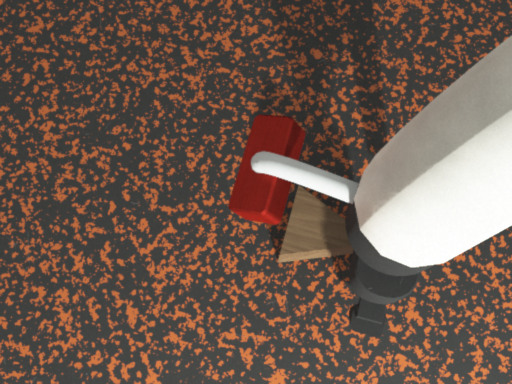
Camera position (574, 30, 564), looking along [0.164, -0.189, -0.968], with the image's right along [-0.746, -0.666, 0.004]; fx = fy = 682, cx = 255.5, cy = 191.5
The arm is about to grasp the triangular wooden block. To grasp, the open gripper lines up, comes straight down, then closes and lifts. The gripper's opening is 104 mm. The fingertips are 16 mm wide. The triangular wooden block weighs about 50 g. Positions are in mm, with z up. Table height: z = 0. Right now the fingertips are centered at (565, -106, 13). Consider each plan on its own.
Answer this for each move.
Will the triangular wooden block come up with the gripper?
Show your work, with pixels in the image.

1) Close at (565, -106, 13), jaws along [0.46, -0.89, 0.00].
Open fingertips: (359, 310) and (386, 188)
Their height above the table: 13 mm
Way in: clear.
The fingers overlap it by 28 mm from their tips.
Width at the pads: 4 mm
Once gripped, the pads press on it about 25° from head-on.
Weight: about 50 g
Center of mass: (315, 232), 44 mm horizontally from the middle of where it's gripped
The pads can hold that.
Answer: Yes

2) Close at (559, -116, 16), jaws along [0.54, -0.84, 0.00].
Open fingertips: (379, 306) and (393, 182)
Their height above the table: 16 mm
Way in: clear.
Between the pads: nothing. They close 4 mm to the side of it.
Answer: No

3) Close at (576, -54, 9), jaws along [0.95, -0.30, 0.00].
Open fingertips: (288, 232) and (356, 343)
Their height above the table: 9 mm
Way in: a finger hits the triangular wooden block at (287, 226).
Answer: No
